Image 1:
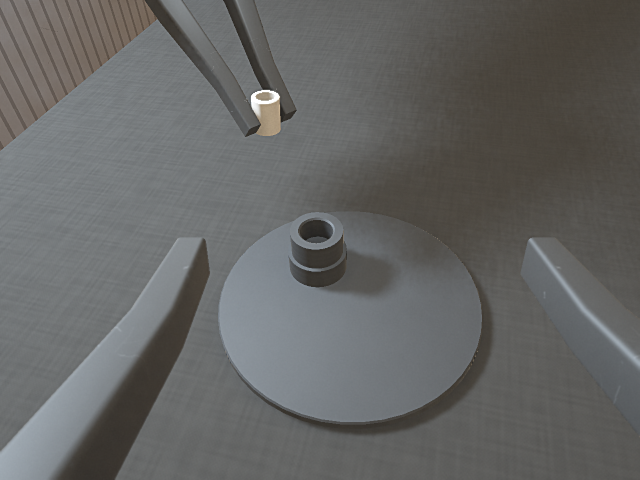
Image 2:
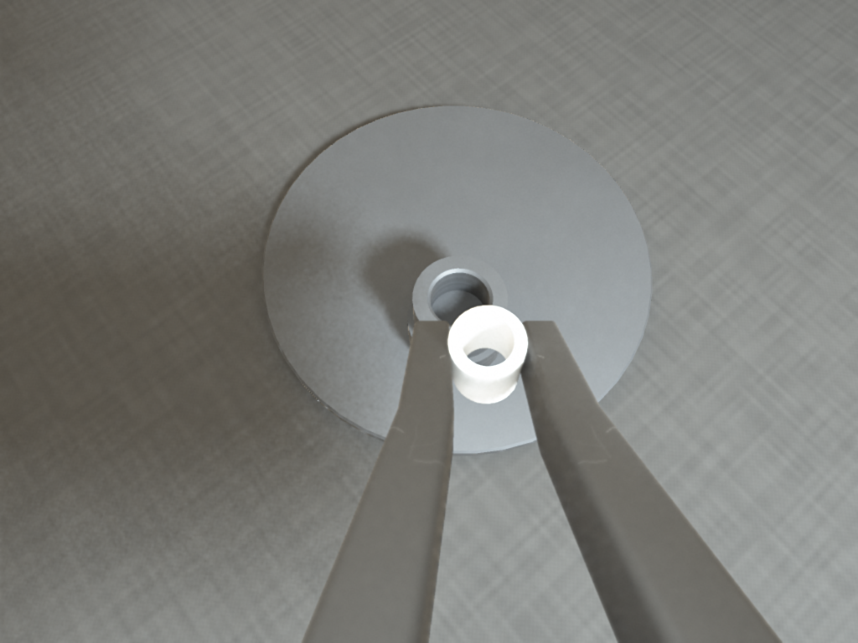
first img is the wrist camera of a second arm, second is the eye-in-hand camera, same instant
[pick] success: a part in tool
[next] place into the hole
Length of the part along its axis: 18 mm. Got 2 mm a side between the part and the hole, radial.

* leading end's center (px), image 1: (267, 128)
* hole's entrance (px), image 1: (316, 230)
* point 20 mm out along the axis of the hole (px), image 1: (315, 201)
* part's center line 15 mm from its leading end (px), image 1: (265, 101)
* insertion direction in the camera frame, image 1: [0.03, 0.70, 0.71]
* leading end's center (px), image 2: (485, 370)
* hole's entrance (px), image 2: (460, 297)
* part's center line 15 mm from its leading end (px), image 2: (487, 345)
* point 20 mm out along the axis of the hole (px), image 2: (463, 266)
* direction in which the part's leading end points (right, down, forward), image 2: [0.06, 0.37, 0.93]
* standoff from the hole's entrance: 44.6 mm
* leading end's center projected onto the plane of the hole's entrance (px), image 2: (471, 419)
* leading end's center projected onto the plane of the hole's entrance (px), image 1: (275, 196)
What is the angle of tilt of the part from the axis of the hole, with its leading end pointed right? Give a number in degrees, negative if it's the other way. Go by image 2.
3
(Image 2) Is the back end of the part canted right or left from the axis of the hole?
left
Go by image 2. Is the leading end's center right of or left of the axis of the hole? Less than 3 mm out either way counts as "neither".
right
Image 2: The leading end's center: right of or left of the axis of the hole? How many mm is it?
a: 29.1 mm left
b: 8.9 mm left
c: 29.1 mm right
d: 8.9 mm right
d
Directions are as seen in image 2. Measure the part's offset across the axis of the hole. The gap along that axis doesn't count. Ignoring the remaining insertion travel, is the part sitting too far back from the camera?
No.
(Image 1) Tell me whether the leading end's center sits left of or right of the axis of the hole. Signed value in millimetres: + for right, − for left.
-20.8
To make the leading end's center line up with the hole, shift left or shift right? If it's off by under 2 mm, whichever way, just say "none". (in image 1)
right
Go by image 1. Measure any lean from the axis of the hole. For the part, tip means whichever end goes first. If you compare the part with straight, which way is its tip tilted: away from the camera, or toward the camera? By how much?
Toward the camera, 2 degrees
